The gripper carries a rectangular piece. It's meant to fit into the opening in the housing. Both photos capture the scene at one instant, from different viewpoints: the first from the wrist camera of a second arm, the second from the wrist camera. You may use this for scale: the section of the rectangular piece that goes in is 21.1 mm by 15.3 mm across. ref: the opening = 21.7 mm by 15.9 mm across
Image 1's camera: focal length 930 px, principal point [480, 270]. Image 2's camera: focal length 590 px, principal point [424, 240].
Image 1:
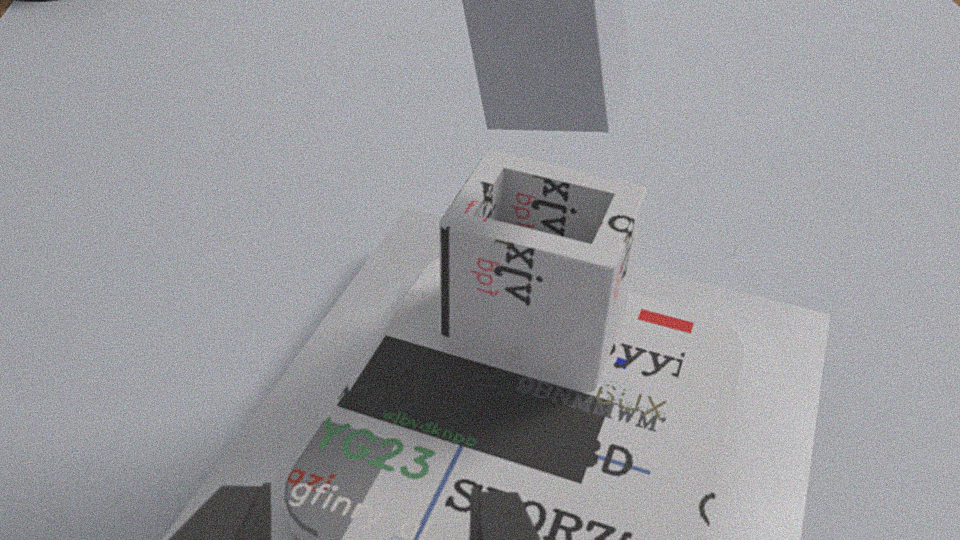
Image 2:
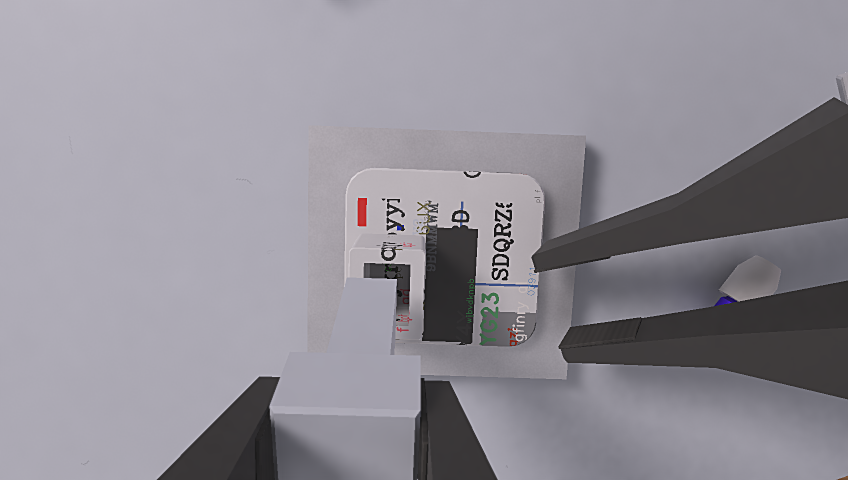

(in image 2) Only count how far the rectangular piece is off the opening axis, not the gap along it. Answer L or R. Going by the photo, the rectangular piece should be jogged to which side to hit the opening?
R

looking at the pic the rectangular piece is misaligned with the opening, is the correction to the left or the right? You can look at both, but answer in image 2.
to the right

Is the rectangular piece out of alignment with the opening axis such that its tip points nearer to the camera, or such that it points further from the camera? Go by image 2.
Nearer
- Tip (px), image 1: [559, 108]
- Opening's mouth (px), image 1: [545, 204]
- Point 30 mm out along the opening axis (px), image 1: [558, 52]
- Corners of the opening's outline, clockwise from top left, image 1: [503, 167], [615, 193], [592, 244], [473, 214]
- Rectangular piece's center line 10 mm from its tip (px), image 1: [552, 53]
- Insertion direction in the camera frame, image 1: [-0.02, 0.76, 0.65]
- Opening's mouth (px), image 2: [386, 294]
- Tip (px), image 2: [371, 308]
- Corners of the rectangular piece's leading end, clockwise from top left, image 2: [346, 277], [396, 279], [395, 338], [347, 337]
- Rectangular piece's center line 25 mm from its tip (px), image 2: [364, 352]
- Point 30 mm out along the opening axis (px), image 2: [380, 321]
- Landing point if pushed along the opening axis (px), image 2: [375, 294]
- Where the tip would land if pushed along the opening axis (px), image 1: [552, 193]

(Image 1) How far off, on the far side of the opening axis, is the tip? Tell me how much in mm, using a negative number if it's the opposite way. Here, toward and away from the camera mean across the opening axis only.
3.5

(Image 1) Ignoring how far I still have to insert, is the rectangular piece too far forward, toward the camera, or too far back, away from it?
It's too far back.
